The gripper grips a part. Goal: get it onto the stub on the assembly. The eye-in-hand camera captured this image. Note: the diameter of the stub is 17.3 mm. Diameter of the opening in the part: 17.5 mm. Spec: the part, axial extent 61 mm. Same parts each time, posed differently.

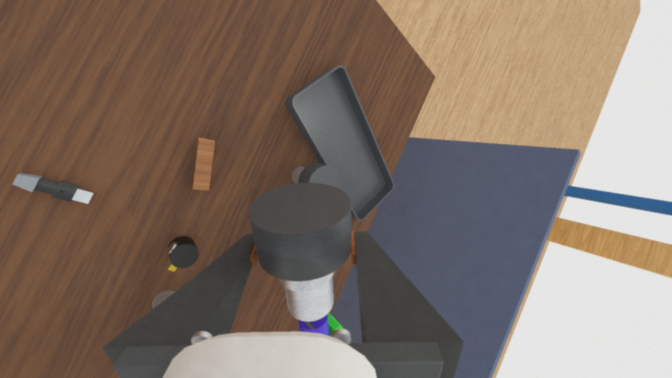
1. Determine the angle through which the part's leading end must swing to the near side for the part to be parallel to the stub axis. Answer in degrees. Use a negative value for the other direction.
0
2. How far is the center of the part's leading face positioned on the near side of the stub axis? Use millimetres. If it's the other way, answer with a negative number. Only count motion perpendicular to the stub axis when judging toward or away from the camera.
2.7
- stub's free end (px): (312,315)
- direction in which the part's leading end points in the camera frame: [0.03, 0.89, 0.45]

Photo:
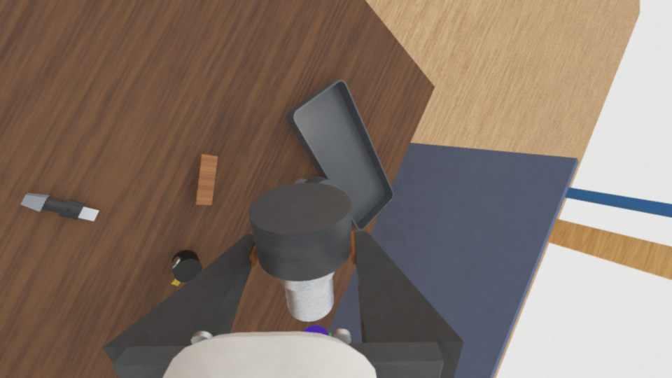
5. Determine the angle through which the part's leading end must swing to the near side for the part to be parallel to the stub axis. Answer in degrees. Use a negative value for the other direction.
0
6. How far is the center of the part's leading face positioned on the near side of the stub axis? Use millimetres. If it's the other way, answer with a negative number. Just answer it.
0.0
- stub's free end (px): (314,338)
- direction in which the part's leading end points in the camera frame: [0.03, 0.89, 0.45]

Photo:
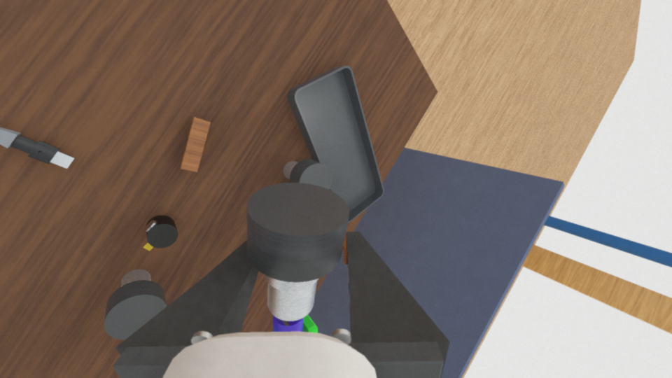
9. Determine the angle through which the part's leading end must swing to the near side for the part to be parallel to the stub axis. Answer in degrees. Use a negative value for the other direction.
1
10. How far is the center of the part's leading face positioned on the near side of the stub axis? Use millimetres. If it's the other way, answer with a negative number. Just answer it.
1.5
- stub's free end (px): (288,312)
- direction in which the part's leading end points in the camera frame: [-0.14, 0.88, 0.45]

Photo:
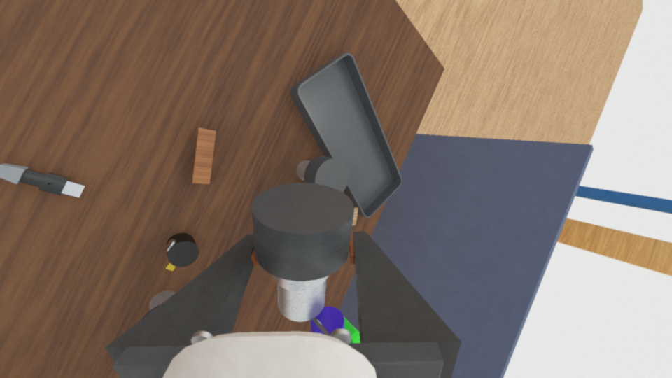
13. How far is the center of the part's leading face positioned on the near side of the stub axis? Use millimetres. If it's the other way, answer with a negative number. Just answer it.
-12.2
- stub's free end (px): (327,320)
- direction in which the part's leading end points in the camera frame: [-0.08, 0.89, 0.44]
